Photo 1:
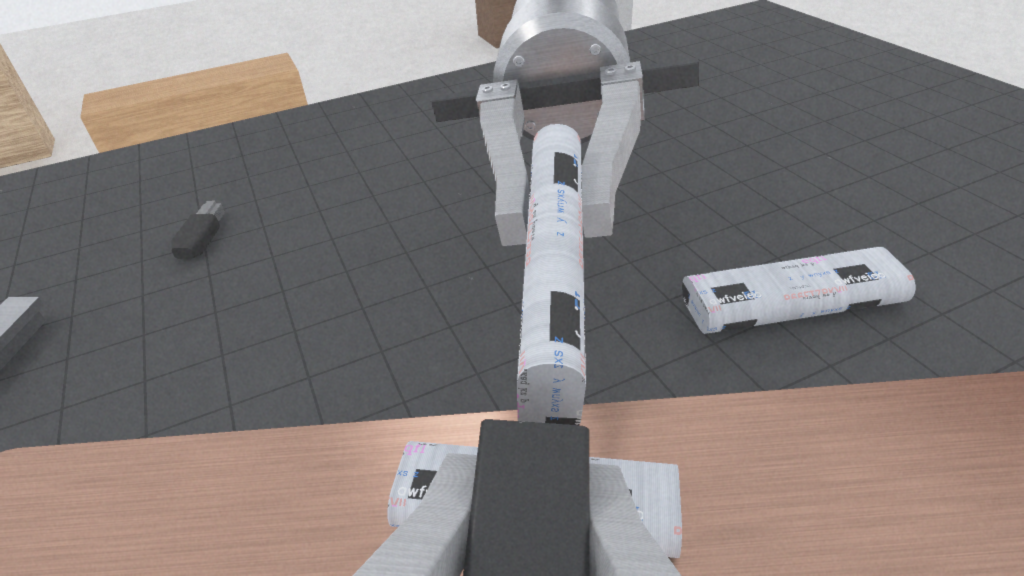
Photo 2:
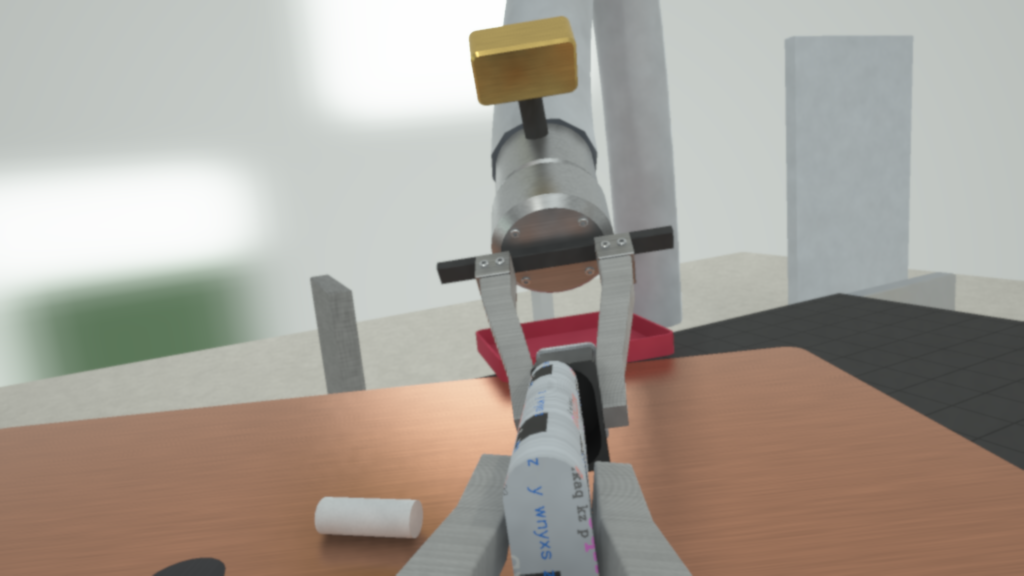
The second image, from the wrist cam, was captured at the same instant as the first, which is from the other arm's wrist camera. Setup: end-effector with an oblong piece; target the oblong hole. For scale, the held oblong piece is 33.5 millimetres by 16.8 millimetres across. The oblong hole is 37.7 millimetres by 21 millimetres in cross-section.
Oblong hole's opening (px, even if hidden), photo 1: (532, 459)
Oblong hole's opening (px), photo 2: (570, 418)

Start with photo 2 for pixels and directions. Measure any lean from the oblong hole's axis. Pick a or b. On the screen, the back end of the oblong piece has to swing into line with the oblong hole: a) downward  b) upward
b

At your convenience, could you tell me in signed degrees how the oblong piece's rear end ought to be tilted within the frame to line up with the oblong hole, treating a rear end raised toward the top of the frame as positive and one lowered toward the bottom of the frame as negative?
+4°
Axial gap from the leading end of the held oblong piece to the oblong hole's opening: 0.0123 m
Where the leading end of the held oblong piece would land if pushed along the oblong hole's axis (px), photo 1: (548, 448)
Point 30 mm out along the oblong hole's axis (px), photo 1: (538, 358)
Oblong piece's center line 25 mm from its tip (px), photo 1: (552, 326)
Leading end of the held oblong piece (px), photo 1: (550, 402)

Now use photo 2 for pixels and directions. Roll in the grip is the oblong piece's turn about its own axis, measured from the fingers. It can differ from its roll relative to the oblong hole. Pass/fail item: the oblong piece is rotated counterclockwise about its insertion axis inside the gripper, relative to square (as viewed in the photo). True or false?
True

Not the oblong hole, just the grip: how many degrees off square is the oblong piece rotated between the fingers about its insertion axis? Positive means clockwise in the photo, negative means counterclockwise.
-11°
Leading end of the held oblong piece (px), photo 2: (556, 407)
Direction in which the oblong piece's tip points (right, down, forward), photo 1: [-0.06, 0.73, -0.68]
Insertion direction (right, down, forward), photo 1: [-0.08, 0.78, -0.62]

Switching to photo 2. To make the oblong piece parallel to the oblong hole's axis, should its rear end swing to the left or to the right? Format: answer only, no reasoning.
Left
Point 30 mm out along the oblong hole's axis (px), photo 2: (568, 437)

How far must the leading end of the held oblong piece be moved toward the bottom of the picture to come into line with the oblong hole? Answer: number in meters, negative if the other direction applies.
0.0067
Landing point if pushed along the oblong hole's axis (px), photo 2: (558, 400)
